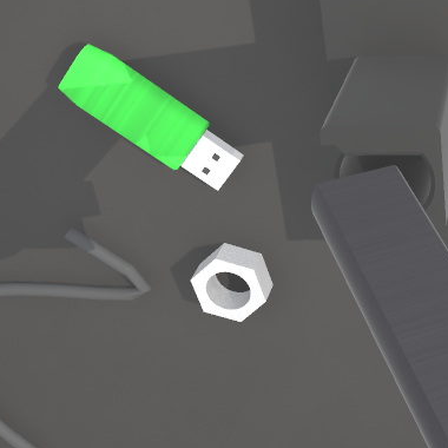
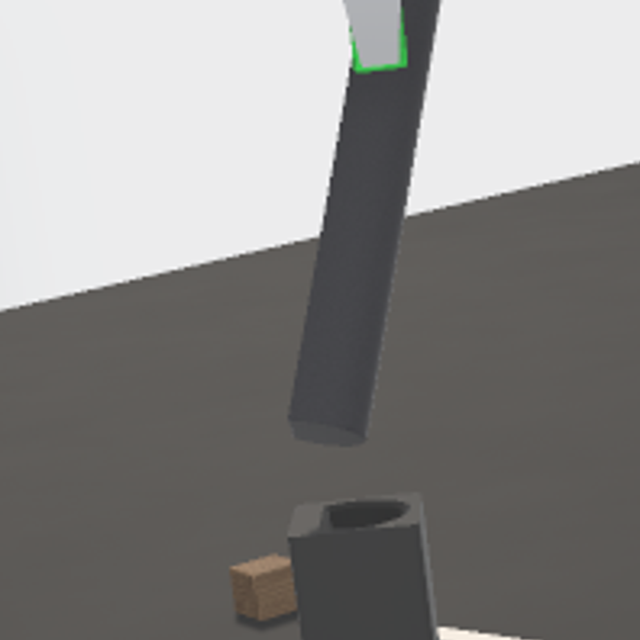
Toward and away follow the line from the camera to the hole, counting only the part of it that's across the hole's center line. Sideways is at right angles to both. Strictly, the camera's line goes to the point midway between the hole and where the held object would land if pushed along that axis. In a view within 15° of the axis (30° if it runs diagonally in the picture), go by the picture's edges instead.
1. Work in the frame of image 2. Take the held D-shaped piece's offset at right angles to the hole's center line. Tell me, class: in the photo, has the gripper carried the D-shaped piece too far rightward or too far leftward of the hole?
It has carried it too far leftward.
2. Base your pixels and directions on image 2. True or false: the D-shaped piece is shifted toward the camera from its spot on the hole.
True
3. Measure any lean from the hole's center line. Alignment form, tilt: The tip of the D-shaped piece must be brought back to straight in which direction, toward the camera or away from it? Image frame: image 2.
The tip must be brought back 25° away from the camera.
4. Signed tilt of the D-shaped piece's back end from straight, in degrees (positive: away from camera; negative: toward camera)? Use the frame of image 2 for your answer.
+25°
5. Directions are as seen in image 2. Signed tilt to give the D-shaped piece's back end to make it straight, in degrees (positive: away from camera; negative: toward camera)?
-25°
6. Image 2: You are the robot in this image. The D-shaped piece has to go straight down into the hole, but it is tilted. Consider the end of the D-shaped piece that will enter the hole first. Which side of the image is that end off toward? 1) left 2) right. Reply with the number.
1
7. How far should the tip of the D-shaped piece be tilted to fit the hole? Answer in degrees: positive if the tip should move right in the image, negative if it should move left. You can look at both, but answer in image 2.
+17°
